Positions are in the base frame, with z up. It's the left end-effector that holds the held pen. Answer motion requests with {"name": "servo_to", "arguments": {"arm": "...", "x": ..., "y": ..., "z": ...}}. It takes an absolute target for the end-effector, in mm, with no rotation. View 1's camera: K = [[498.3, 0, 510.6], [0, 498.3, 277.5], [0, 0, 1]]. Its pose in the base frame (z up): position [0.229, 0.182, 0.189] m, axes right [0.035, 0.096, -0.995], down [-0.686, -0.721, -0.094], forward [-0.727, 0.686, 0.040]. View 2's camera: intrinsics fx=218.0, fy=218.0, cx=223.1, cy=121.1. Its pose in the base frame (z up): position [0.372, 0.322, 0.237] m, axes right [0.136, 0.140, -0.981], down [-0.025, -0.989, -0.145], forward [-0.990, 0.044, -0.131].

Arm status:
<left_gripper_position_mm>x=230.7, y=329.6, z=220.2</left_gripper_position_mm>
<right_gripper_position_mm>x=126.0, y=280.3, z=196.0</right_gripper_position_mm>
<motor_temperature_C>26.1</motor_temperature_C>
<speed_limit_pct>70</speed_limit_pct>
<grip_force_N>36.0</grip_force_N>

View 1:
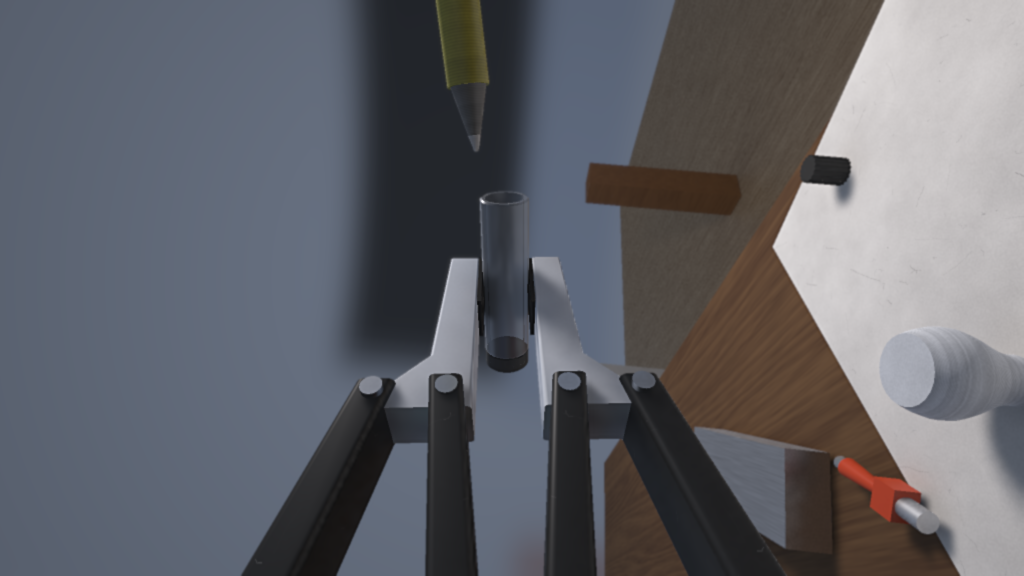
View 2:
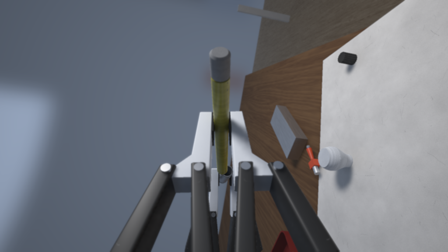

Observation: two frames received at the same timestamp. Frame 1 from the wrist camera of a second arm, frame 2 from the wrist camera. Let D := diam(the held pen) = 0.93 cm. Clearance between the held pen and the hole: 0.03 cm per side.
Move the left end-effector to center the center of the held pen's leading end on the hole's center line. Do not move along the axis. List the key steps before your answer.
Now at x=230.7, y=329.6, z=220.2
Move by x=-2.2, y=6.9, z=-5.5
x: 230.7 - 2.2 = 228.5
y: 329.6 + 6.9 = 336.5
z: 220.2 - 5.5 = 214.7
Answer: {"name": "servo_to", "arguments": {"arm": "left", "x": 228.5, "y": 336.5, "z": 214.7}}
